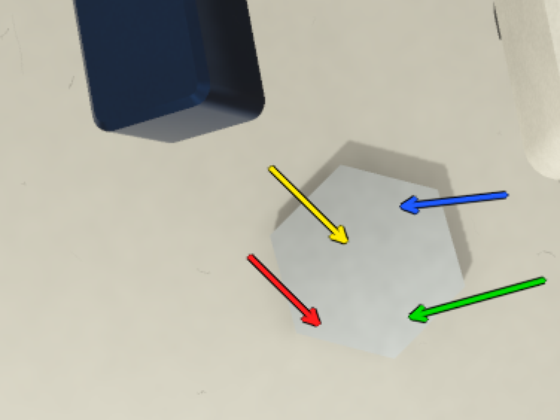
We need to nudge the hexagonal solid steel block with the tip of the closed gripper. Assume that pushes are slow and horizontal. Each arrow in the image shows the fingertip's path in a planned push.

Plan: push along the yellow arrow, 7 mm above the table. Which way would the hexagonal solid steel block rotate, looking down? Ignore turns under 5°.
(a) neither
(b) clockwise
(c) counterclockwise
a
